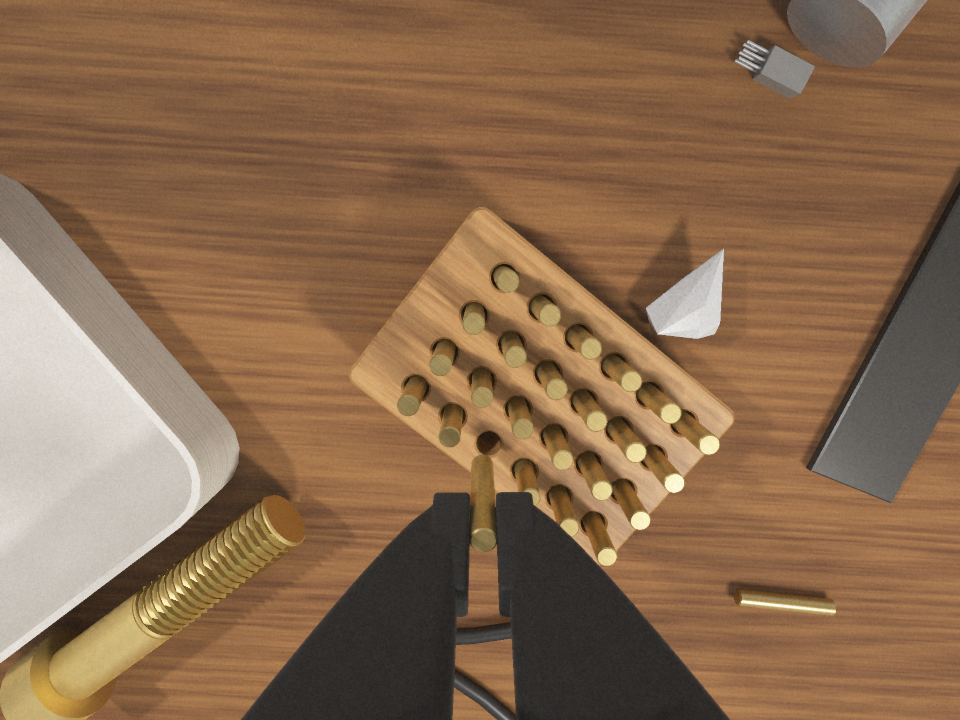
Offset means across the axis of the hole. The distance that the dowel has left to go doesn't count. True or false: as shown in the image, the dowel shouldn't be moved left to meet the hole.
True
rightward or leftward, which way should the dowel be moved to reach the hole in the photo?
rightward
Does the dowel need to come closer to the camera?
No.
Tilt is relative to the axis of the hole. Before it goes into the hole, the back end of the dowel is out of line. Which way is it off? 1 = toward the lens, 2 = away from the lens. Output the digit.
2
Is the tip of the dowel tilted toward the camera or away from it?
toward
